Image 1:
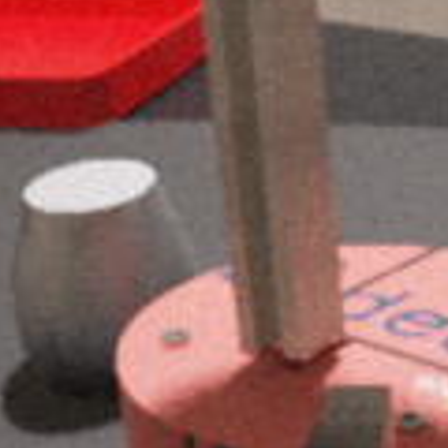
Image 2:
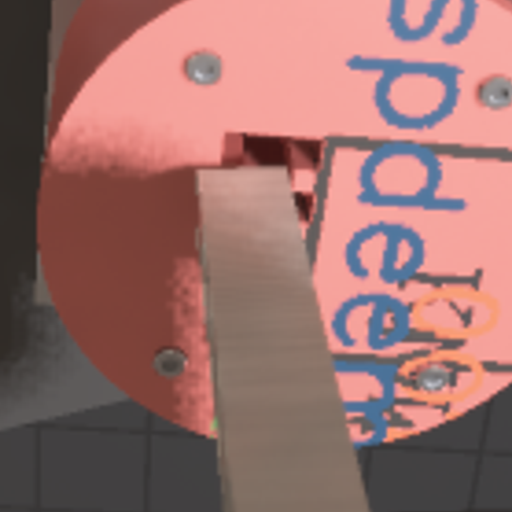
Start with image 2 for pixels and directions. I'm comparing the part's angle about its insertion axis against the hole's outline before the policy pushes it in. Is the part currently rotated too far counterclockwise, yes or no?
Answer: Yes.

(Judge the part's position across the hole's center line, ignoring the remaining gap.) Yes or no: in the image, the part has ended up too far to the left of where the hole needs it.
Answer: Yes

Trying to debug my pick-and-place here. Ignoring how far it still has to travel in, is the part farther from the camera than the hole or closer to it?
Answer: Farther

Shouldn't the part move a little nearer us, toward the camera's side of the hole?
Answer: Yes

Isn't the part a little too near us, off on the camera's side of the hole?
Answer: No

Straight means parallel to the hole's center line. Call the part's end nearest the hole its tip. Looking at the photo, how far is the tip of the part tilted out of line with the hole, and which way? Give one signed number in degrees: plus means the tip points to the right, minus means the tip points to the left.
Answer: -2°

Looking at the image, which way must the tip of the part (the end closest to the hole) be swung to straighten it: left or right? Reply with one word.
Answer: right

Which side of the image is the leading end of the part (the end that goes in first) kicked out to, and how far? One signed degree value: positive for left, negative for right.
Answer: 2°

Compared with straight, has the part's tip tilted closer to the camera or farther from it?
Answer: Farther from the camera.
